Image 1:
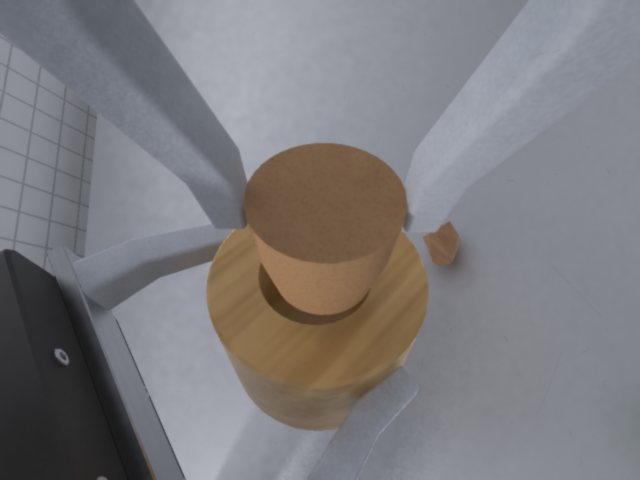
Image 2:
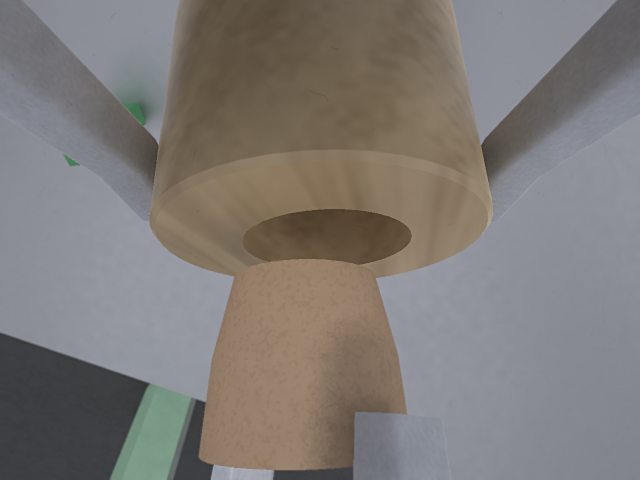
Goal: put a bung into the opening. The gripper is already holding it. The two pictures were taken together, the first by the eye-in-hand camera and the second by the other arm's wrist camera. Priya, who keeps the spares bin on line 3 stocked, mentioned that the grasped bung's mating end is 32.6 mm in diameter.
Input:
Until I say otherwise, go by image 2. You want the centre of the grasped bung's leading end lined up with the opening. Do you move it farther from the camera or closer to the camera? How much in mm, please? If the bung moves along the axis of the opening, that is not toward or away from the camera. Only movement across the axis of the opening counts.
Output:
0.6 mm farther
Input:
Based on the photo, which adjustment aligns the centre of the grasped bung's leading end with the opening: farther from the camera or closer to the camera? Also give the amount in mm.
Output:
0.6 mm farther
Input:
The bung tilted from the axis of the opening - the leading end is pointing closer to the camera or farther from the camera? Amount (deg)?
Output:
0°
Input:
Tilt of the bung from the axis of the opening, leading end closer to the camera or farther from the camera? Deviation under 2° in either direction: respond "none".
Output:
none
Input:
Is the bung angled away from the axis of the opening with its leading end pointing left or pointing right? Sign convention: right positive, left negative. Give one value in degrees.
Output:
0
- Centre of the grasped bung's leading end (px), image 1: (323,270)
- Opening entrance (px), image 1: (315,272)
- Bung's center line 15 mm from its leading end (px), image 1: (324,235)
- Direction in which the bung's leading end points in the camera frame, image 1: [-0.01, 0.60, 0.80]
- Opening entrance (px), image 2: (326,244)
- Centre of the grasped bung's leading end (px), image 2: (305,279)
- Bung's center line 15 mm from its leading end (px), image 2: (305,361)
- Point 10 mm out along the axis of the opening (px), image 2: (328,293)
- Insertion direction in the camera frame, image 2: [-0.03, -0.94, 0.35]
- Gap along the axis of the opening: 7.3 mm
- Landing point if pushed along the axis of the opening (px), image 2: (304,244)
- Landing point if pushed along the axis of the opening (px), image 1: (322,284)
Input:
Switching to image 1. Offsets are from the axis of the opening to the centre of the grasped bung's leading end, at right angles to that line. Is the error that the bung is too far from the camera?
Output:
No
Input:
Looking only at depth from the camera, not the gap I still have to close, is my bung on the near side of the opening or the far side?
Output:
It's on the near side.
